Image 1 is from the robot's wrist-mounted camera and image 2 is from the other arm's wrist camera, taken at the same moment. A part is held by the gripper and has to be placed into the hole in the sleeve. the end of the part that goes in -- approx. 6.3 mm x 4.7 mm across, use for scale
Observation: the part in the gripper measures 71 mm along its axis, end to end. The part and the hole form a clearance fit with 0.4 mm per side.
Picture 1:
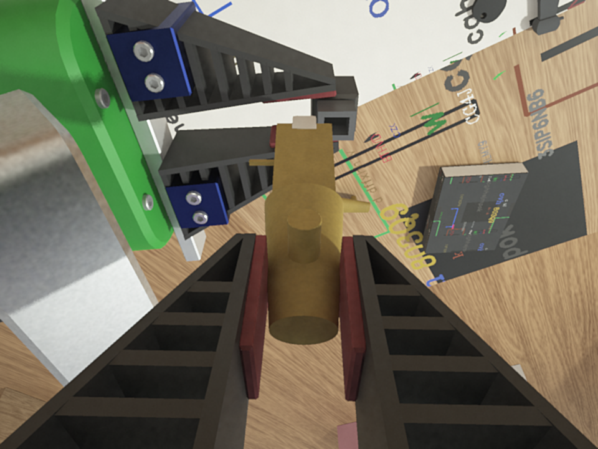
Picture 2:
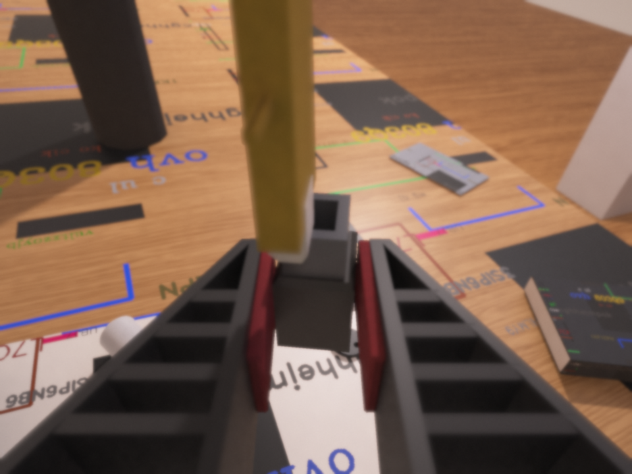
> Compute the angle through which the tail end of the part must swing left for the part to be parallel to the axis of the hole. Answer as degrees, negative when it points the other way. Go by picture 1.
-1

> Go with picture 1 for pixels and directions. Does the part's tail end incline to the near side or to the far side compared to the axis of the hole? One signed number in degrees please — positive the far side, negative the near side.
-1

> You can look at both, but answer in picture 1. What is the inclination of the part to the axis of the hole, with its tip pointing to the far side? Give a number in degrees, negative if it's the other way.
1

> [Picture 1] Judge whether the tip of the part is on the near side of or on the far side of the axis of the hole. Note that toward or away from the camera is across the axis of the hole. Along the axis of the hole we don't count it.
near side

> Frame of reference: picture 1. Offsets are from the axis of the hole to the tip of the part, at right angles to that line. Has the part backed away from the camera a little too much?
No
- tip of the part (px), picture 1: (304, 120)
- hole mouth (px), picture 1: (336, 126)
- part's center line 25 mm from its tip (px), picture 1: (304, 167)
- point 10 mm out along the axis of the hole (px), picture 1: (339, 143)
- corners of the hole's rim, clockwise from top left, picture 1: (324, 117), (349, 117), (348, 135), (323, 135)
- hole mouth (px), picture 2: (317, 214)
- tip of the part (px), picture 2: (292, 251)
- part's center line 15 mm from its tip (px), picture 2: (285, 145)
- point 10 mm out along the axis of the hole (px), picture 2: (318, 152)
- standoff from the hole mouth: 0.9 mm
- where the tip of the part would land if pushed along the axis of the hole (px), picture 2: (292, 256)
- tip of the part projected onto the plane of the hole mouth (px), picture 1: (304, 119)

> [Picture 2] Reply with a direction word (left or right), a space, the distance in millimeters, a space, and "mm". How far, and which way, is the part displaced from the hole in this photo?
left 3.5 mm

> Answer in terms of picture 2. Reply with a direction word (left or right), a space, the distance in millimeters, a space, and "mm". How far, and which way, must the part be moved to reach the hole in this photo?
right 3.5 mm
